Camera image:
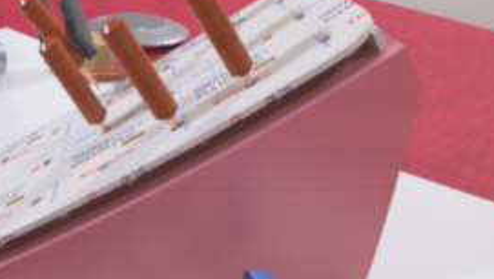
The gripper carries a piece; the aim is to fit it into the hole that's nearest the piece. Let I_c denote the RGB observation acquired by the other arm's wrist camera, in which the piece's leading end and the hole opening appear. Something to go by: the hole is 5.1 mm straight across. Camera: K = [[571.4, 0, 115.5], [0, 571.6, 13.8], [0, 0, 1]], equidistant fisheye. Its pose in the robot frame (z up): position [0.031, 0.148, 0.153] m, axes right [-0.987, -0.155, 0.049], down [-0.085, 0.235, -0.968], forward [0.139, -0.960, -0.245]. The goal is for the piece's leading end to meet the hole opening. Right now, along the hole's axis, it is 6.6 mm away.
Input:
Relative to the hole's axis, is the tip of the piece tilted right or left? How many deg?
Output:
5° right
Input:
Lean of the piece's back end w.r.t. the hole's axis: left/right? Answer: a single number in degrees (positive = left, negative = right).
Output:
5
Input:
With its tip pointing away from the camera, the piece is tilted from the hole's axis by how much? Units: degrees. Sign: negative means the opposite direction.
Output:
2
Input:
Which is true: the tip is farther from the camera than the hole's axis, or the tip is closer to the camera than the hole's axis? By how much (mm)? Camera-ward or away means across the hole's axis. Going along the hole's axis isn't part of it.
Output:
Can't tell exactly from this view: probably between 9.0 mm closer and 2.0 mm farther. A closer look or another angle would help.
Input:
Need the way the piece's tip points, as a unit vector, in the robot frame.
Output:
[-0.62, -0.15, -0.77]
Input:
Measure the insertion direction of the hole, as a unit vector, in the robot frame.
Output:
[-0.57, -0.08, -0.82]
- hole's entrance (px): (108, 101)
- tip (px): (100, 90)
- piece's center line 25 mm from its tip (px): (66, 48)
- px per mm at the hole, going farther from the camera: 0.7
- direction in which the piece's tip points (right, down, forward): [0.60, 0.76, 0.24]
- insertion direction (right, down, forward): [0.53, 0.82, 0.20]
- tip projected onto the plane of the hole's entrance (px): (108, 101)
